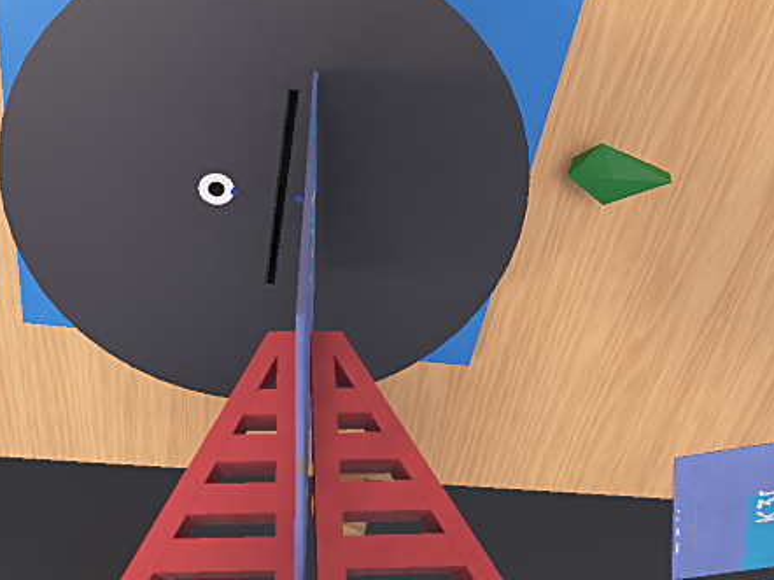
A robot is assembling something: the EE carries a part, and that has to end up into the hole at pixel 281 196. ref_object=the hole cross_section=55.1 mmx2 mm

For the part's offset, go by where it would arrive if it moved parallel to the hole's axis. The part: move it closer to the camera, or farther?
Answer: Farther
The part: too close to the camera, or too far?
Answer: Too close
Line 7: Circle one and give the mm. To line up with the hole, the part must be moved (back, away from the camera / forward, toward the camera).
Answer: Back, away from the camera, 6 mm
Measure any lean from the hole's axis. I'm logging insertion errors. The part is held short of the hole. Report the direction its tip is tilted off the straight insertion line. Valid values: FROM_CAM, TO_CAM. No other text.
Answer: FROM_CAM
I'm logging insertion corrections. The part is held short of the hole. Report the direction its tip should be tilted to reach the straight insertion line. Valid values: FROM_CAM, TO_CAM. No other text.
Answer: TO_CAM
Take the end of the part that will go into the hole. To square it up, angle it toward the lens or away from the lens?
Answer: Toward the lens
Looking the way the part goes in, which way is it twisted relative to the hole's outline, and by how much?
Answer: Counterclockwise, 6.7°
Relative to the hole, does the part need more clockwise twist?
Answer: Yes.
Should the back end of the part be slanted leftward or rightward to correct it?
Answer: It should be slanted rightward.
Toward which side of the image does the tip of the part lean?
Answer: Right
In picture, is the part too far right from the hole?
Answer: Yes
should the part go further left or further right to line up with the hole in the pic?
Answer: further left
